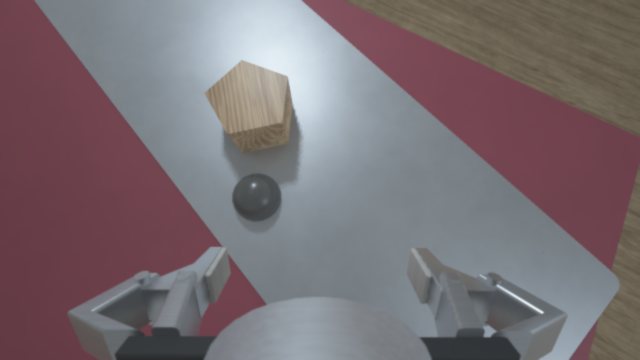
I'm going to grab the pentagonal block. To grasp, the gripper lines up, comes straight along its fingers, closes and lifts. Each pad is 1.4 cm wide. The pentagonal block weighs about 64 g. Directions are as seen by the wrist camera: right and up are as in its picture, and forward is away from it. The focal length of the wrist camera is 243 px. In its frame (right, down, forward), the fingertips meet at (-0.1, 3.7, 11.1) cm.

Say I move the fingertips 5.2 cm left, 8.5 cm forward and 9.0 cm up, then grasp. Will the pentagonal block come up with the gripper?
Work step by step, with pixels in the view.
Open fingertips: (203, 114) and (305, 115)
Their height above the table: 2.5 cm
Way in: clear.
The fingers overlap it by 2.0 cm from their tips.
Width at the pads: 5.8 cm
Once gripped, the pads press on it about 20° from head-on.
Weight: about 64 g
Center of mass: (254, 109)
The pads can hold that.
Answer: Yes.

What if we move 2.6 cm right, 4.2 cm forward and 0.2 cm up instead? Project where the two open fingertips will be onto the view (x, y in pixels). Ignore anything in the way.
(295, 235) and (425, 236)

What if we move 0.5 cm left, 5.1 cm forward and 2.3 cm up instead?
(250, 201) and (372, 201)

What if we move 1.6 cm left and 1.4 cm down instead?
(193, 291) and (372, 292)

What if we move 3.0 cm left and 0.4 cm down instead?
(164, 269) and (343, 270)
